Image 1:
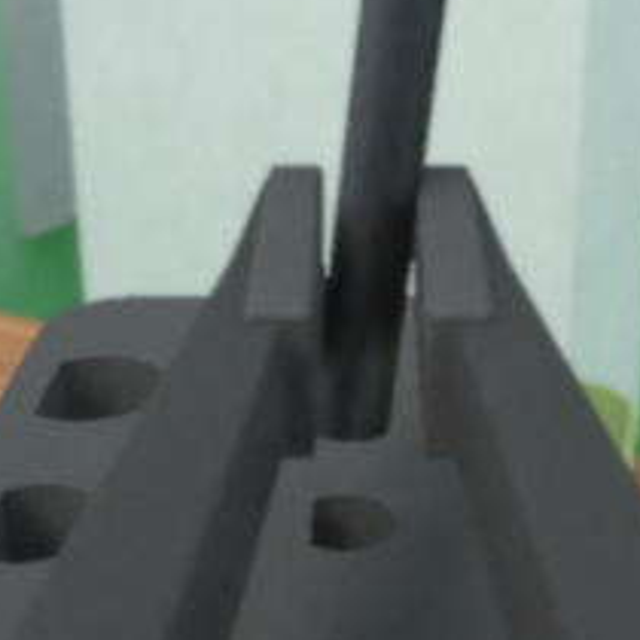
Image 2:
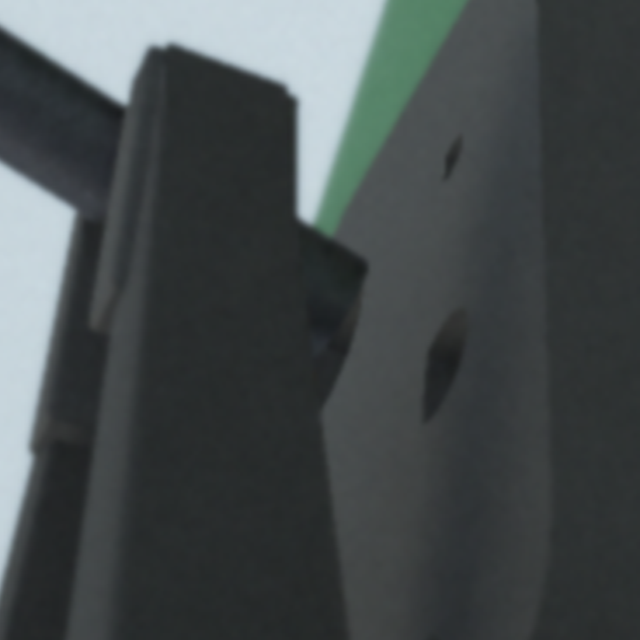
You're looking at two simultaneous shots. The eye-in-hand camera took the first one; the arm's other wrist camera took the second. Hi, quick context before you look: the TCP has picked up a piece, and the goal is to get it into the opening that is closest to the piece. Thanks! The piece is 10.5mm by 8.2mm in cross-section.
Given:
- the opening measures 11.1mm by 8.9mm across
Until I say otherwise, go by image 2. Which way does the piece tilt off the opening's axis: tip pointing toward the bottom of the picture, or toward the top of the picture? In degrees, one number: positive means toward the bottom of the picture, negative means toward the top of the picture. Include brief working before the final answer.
Tip at [336, 309]
30 mm back along its center line: [54, 129]
If it were straight, that would be at [27, 179]
The difference has a component of 56.4 px toward the top of the picture
At about 11.48 px/mm, that's 56.4 / 11.48 = 4.9 mm
Its back end leans asin(4.9 / 30) = 9° that way, so its tip points toward the bottom of the picture
Final answer: 9

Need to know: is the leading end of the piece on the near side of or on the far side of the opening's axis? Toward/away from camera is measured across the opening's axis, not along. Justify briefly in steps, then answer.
Image 2: tip at [336, 309], opening at [440, 365]
Image 1: tip at [338, 422], opening at [343, 521]
Let g be the gap along the axis, d the offset away from image 2's camera, and s the offset downward in image 2
s ≈ -1.1 mm
In image 2 it looks 10.5 mm out along the axis: 0.96 g + 0.28 d = 10.5
In image 1 it looks -0.4 mm across the axis (right is positive): -0.62 d - 0.78 s = -0.4
Solving: g = 10.3 mm, d = 2.0 mm
Final answer: far side

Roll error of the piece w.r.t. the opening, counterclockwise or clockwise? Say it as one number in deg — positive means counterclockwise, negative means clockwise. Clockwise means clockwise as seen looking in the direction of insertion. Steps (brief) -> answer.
Across its tip, its midline runs from [313, 336] to [360, 280]
Matched to the opening, that would run from [313, 336] to [360, 280]
So it's rolled about 0°
Final answer: 0

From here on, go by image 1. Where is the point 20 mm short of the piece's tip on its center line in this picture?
[362, 232]

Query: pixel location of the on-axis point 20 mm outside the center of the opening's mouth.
[342, 344]

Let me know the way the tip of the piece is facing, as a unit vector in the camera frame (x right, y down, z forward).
[-0.12, 0.96, 0.25]

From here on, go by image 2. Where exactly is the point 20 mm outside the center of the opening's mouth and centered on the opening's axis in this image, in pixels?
[237, 281]

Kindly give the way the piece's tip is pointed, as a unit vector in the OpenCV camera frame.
[0.83, 0.54, 0.11]

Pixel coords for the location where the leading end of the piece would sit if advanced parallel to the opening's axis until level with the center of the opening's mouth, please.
[438, 352]

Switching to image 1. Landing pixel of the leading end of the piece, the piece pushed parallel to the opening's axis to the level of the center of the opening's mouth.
[339, 510]

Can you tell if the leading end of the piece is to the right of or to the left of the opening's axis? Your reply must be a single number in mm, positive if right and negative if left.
-0.4
